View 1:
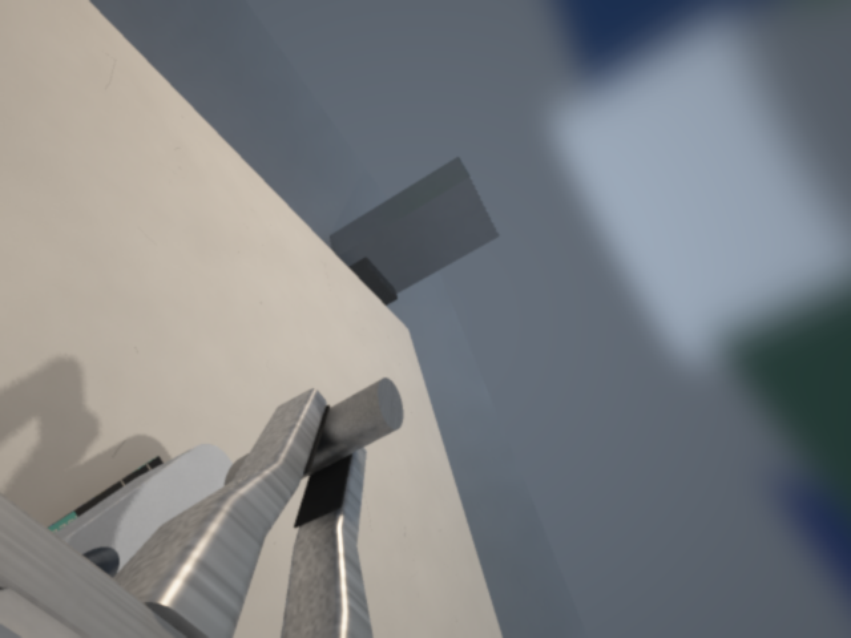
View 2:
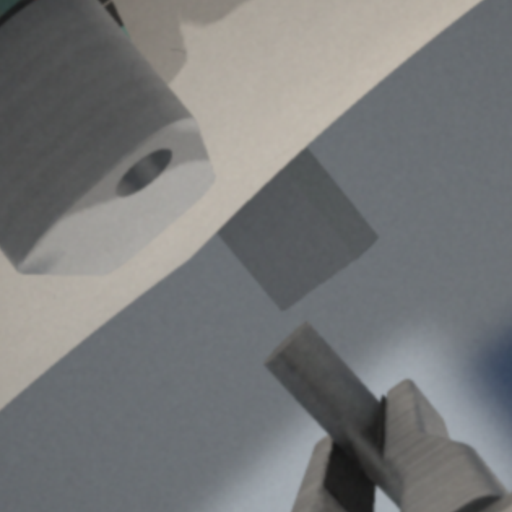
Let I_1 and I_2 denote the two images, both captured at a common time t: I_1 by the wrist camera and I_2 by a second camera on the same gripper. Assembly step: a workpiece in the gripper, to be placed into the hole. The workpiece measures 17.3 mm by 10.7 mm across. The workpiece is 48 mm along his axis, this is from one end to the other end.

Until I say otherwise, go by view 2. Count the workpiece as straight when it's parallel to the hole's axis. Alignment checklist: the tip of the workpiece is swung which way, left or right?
left
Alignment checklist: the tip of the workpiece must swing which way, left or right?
right
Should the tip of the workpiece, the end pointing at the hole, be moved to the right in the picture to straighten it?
Yes
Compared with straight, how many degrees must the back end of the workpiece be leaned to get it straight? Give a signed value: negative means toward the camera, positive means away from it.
+2.0°
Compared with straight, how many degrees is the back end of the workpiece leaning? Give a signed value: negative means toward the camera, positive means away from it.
-2.0°
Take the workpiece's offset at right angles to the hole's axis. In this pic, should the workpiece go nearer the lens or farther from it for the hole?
Nearer
